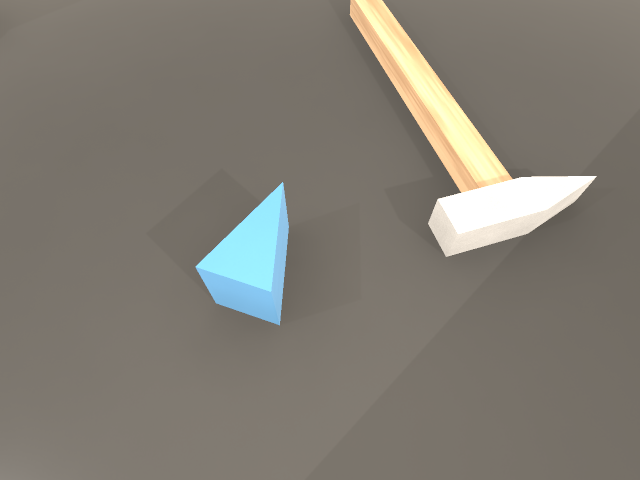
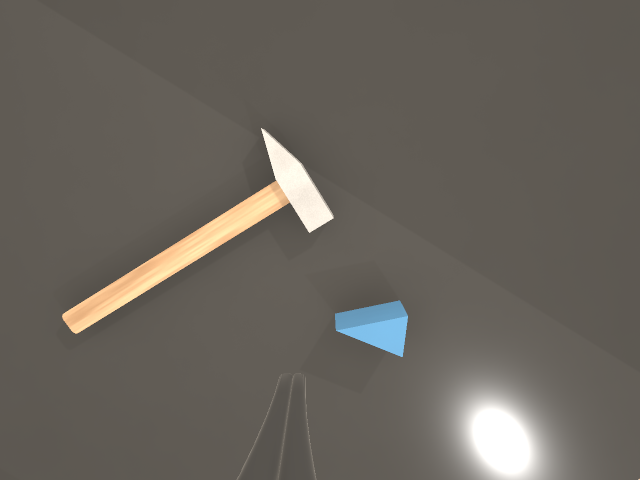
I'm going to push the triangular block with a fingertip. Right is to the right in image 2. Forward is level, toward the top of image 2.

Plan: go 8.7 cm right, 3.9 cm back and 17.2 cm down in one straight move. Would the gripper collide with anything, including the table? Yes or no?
No
